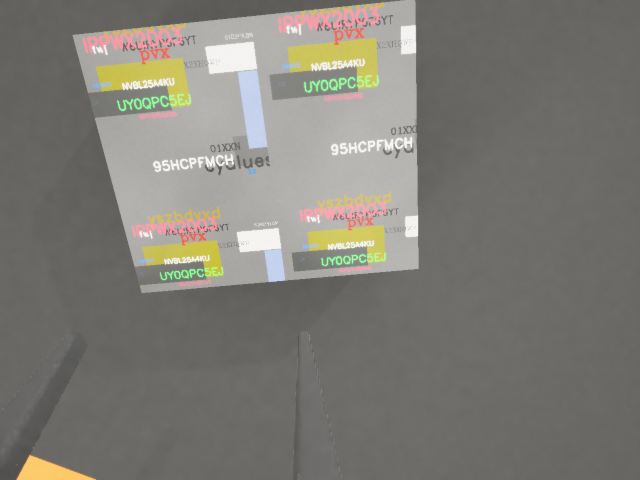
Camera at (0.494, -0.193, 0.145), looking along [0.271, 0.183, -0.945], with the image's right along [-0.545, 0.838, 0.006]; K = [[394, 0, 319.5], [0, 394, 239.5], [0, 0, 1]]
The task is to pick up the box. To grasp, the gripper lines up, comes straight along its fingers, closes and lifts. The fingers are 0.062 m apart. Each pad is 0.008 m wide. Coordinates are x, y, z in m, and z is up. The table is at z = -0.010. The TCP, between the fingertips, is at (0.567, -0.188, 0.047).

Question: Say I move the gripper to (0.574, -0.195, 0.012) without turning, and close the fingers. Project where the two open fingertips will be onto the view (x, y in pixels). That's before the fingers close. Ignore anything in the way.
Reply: (113, 290) and (279, 289)

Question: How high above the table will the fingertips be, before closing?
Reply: 0.022 m

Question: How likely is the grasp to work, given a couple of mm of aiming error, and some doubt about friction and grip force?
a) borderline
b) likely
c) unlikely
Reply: c

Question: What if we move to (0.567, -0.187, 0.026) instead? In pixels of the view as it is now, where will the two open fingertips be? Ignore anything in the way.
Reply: (120, 306) and (304, 305)

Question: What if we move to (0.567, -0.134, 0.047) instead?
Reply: (247, 419) and (444, 418)
